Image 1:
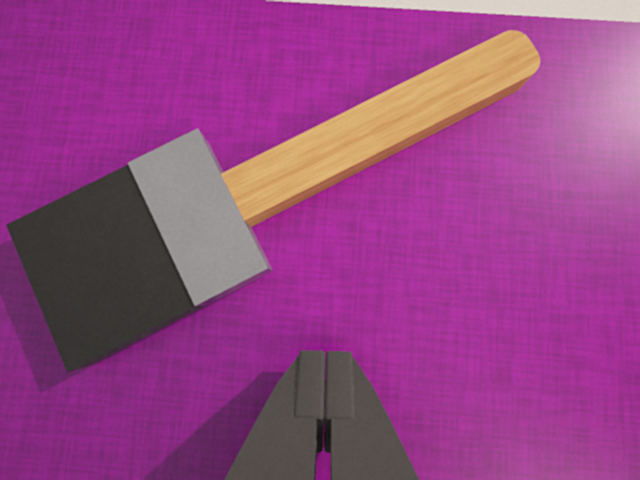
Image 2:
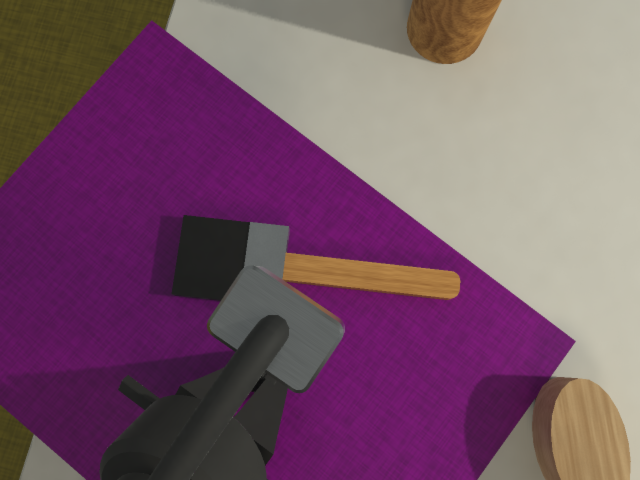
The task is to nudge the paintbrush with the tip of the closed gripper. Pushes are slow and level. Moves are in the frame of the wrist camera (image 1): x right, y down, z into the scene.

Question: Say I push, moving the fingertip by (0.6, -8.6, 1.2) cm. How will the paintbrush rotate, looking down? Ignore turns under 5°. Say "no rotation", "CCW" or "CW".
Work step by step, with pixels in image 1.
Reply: The push goes from (325, 368) to (341, 115).
In image 1, it goes mostly up.
The center of mass is at (237, 200).
The push's line passes right of the center of mass.
Pushing up, right of the center of mass, turns it counterclockwise.
Answer: CCW
